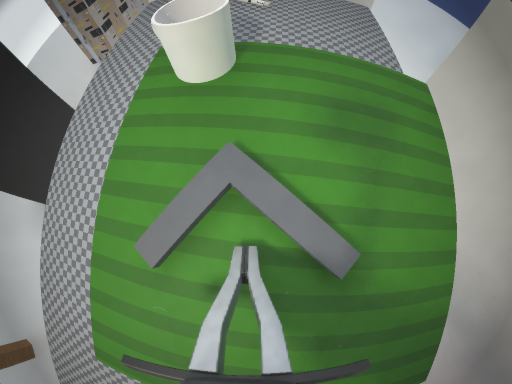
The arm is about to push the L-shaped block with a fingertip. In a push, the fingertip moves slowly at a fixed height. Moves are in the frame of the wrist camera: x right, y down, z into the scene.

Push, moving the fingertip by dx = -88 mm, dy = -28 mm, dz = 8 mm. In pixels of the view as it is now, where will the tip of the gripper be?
(150, 214)

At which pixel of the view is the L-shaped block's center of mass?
(241, 213)

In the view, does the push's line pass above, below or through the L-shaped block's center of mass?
Below it

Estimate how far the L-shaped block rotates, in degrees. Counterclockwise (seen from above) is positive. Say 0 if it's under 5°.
-23

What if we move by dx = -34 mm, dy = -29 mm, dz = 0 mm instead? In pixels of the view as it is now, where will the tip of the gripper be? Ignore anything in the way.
(203, 216)
